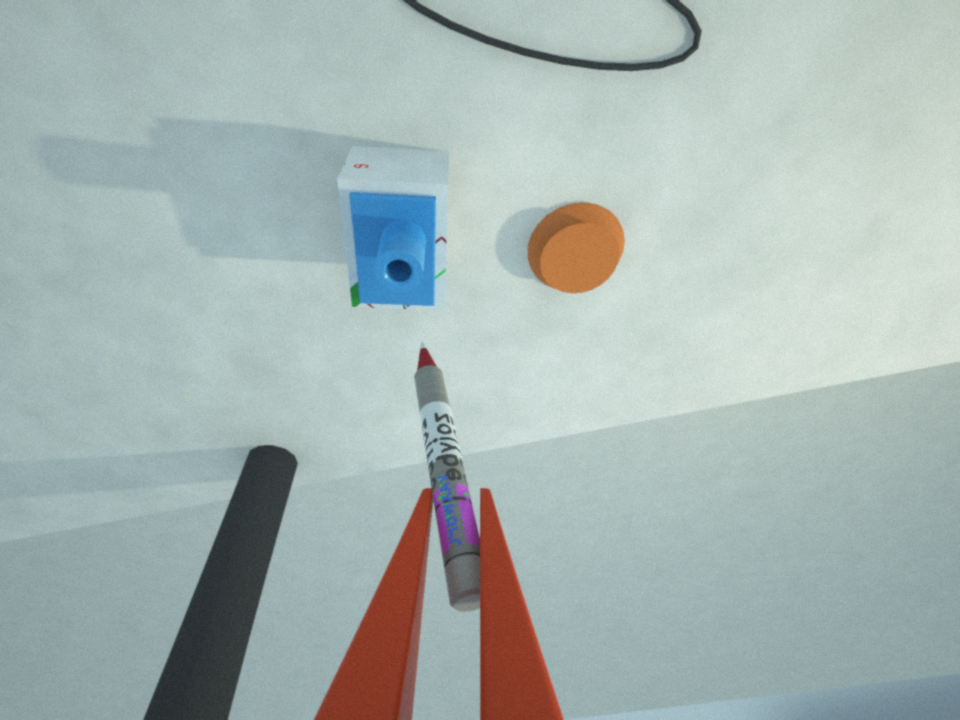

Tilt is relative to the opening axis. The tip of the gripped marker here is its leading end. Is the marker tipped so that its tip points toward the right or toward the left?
Its tip points toward the left.
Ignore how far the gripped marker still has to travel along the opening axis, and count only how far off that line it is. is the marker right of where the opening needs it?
yes
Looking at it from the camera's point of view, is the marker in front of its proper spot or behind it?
front
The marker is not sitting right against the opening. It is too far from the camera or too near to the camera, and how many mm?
Too near to the camera, by 7.8 mm.
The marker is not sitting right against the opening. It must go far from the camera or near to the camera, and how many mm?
Far from the camera, by 7.8 mm.
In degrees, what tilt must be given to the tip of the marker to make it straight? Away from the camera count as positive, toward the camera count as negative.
-2°
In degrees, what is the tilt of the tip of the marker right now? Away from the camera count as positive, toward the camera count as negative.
+2°
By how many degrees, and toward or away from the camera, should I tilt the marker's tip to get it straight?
2 degrees, toward the camera.
